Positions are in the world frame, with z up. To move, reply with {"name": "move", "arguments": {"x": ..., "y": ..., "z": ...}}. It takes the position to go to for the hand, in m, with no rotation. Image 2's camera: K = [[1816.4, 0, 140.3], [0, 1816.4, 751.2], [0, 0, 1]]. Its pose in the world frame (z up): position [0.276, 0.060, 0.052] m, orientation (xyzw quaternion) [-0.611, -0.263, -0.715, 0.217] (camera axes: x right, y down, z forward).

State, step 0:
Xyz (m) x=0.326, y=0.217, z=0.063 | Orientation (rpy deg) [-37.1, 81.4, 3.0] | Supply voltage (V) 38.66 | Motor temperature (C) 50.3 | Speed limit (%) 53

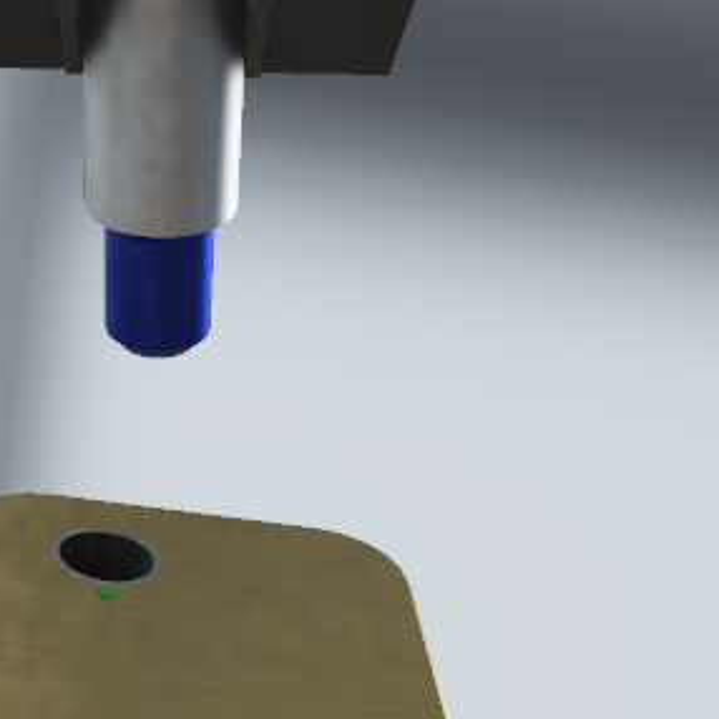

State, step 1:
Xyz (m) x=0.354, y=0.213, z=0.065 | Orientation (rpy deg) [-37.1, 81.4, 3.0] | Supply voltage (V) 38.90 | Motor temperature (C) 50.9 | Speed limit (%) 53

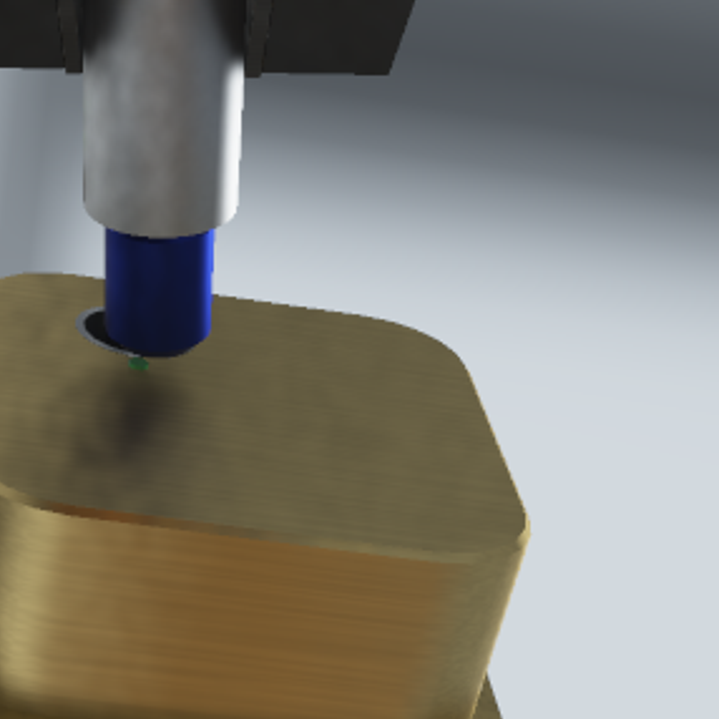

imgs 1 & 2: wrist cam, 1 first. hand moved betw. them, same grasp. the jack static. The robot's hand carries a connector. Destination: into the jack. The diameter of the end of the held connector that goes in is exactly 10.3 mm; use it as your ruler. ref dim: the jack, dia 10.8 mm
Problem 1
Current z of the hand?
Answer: 0.065
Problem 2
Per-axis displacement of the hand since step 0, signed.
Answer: x=0.028, y=-0.004, z=0.002
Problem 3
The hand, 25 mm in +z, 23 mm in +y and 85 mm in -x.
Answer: {"name": "move", "arguments": {"x": 0.269, "y": 0.236, "z": 0.090}}
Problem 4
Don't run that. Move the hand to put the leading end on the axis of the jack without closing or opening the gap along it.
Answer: {"name": "move", "arguments": {"x": 0.356, "y": 0.220, "z": 0.063}}
